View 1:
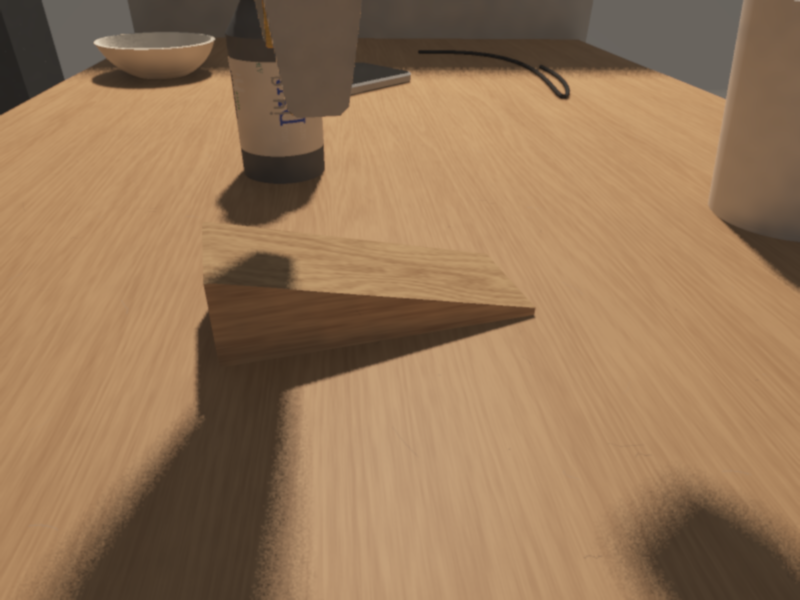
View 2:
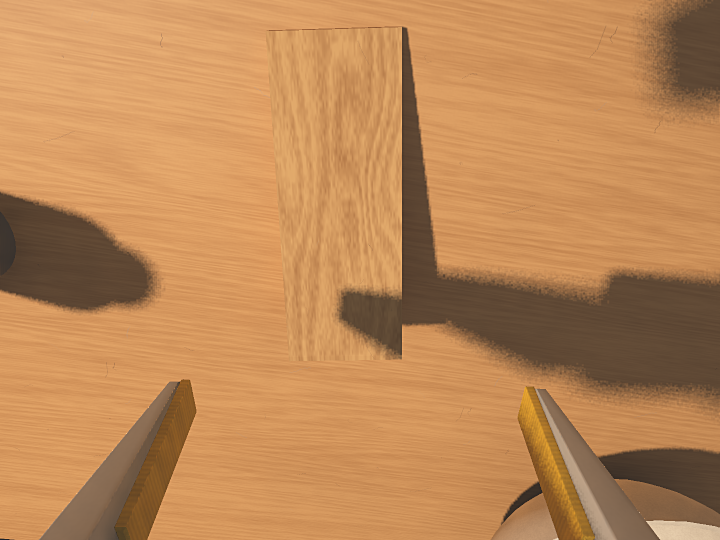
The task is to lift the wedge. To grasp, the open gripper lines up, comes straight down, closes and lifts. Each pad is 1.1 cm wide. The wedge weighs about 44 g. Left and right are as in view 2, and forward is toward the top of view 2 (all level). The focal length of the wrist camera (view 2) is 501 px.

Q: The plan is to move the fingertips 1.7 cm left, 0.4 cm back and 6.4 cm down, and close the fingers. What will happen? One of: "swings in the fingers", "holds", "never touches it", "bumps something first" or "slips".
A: holds
